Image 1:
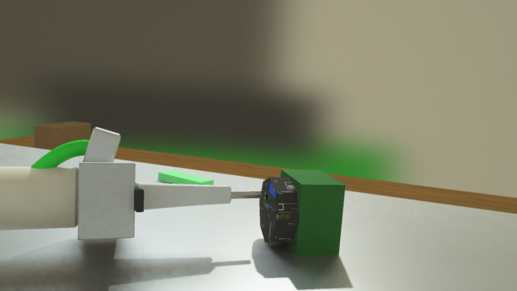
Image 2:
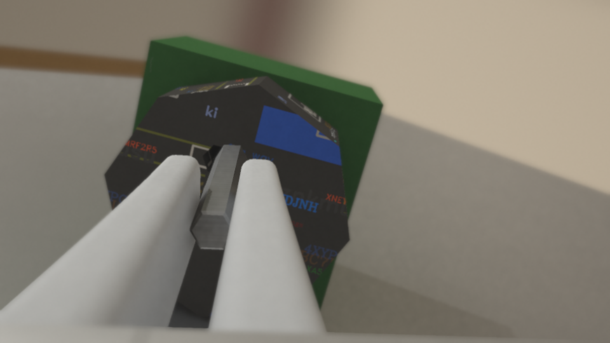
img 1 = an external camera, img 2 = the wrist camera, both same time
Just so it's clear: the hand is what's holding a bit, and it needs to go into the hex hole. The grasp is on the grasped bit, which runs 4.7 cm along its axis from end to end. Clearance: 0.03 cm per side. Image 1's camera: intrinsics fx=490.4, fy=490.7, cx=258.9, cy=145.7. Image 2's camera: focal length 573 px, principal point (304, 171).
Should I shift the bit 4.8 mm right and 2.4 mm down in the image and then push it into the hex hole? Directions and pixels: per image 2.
No. That move goes the wrong way. Swing the bit's tail end 5 deg left, pivoting on its tip. Roll it 11 deg clockwise, as seen from its tail end. Shift the bit 4.8 mm left and 2.4 mm down in the image. Then slide it straight in.
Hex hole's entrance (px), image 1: (266, 197)
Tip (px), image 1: (260, 194)
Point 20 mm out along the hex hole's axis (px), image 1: (247, 197)
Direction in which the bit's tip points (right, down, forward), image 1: [0.94, 0.01, 0.33]
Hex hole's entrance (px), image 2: (218, 160)
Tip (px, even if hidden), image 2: (232, 158)
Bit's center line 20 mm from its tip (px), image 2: (225, 182)
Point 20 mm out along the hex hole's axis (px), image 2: (202, 181)
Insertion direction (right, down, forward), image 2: [0.04, -0.26, 0.97]
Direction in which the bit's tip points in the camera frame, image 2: [-0.05, -0.28, 0.96]
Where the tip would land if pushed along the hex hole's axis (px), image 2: (236, 151)
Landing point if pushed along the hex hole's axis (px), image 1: (267, 194)
